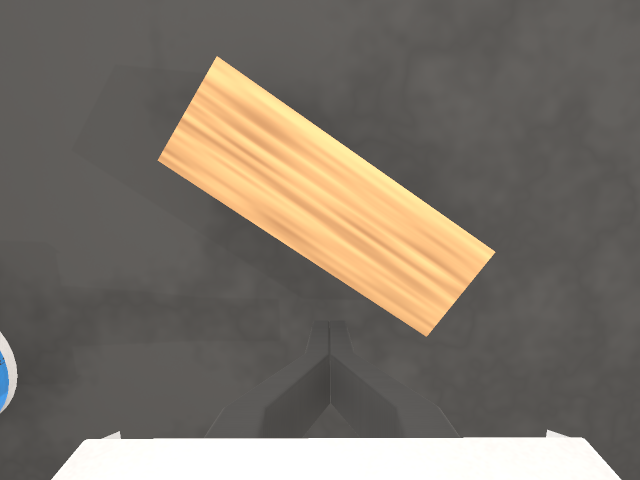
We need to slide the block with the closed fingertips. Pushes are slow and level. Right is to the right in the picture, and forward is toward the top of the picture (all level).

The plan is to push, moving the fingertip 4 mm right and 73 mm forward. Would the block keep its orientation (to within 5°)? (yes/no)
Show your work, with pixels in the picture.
The push goes from (329, 343) to (343, 149).
In the picture, it goes mostly up.
The center of mass is at (329, 200).
The push's line passes right of the center of mass.
Pushing up, right of the center of mass, turns it counterclockwise.
Answer: no

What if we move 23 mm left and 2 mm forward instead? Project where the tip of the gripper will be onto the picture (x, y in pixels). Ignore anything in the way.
(270, 338)
